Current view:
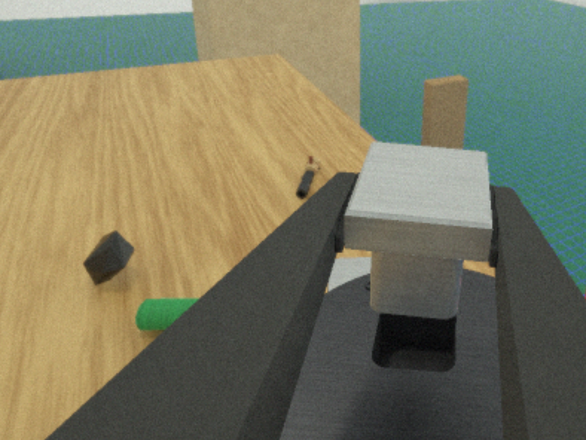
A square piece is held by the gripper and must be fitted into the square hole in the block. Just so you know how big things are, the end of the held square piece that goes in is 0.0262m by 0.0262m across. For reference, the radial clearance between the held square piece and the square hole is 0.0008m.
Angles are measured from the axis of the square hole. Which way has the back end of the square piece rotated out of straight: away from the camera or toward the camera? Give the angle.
Toward the camera, 3.7°
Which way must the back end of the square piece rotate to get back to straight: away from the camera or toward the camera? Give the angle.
Away from the camera, 3.7°
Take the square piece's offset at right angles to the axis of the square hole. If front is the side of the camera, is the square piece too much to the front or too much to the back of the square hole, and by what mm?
Too much to the front, 6.3 mm.
